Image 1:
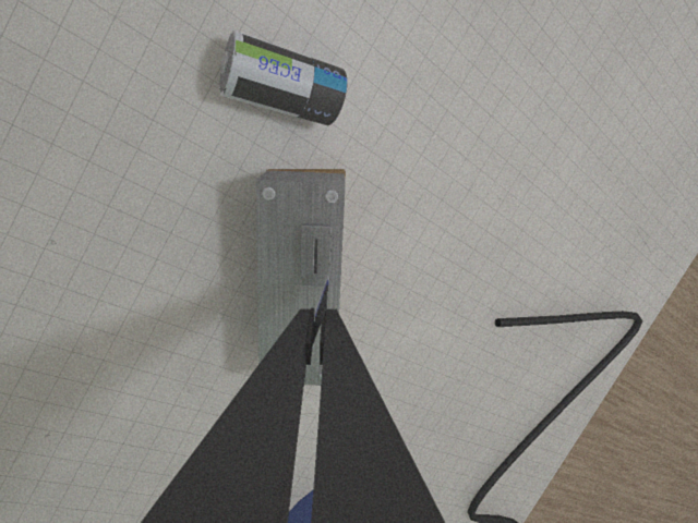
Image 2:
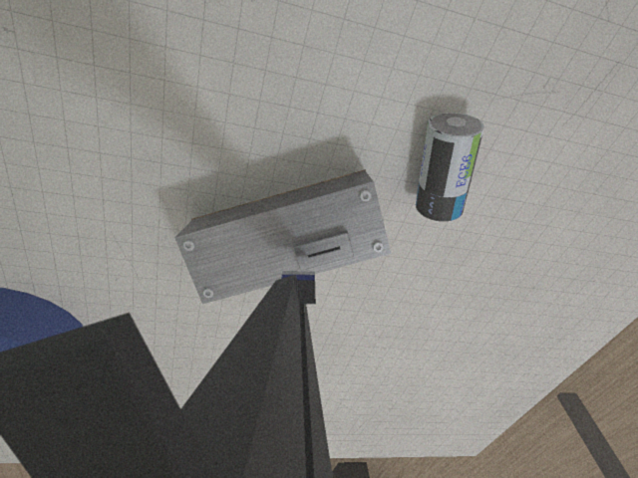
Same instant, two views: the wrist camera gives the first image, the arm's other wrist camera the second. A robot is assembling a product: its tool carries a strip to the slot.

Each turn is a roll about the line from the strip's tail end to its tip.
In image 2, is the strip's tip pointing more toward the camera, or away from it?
away
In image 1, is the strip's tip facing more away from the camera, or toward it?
away
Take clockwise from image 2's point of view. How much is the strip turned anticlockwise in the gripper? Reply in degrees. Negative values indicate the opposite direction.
-18.9
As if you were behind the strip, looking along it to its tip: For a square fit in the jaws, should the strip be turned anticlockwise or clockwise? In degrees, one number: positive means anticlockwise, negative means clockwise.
18.9
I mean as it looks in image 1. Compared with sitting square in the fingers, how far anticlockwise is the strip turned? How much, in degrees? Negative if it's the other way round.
-18.9
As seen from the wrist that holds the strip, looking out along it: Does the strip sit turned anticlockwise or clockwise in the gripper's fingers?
clockwise
